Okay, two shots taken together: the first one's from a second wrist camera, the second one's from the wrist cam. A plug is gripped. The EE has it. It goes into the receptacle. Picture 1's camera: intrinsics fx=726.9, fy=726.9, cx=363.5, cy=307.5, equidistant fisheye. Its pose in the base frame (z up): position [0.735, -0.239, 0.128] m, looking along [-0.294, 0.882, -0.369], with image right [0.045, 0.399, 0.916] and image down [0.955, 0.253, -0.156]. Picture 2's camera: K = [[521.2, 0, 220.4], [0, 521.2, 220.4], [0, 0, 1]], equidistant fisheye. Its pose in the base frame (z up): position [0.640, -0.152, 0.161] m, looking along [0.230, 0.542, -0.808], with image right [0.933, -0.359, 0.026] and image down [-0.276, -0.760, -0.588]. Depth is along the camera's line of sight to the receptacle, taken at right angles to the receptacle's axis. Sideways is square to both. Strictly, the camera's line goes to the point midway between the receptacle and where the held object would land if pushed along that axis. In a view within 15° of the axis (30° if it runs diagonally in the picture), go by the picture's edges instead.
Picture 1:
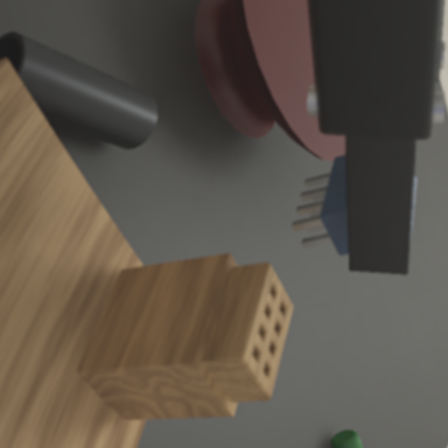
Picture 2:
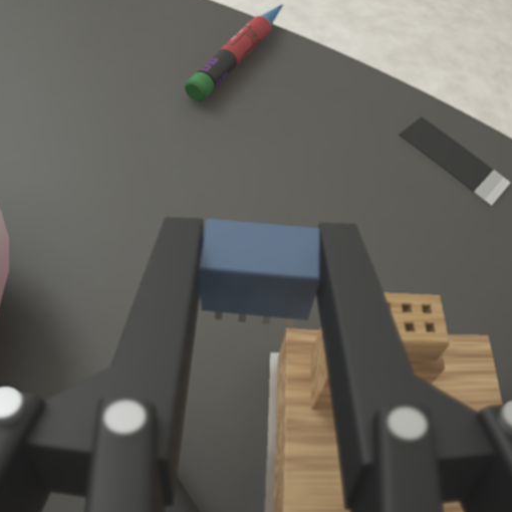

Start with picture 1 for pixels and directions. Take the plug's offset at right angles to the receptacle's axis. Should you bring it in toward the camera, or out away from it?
In toward the camera

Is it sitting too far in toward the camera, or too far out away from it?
Too far out away from it

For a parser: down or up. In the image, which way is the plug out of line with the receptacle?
up

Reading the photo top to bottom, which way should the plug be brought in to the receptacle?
Toward the bottom

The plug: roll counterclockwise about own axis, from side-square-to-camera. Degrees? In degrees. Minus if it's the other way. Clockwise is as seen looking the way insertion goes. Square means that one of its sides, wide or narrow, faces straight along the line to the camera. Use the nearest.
35

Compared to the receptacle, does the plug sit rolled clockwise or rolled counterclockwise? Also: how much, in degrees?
3° clockwise

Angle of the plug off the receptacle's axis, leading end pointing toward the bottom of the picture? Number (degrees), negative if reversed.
4

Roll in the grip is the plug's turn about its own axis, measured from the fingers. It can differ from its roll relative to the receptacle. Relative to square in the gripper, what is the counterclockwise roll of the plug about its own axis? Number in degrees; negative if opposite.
-4

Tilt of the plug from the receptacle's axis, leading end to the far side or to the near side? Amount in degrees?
1° to the far side
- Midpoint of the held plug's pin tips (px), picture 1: [304, 212]
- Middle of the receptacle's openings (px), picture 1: [270, 329]
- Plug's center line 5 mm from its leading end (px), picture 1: [325, 207]
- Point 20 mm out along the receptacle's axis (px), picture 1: [369, 320]
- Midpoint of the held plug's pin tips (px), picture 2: [255, 309]
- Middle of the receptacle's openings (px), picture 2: [398, 316]
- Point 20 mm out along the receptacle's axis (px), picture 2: [428, 264]
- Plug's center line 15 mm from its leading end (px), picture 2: [258, 273]
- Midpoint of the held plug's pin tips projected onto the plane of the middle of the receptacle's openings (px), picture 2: [254, 311]
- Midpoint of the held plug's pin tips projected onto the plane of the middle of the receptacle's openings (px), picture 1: [301, 213]
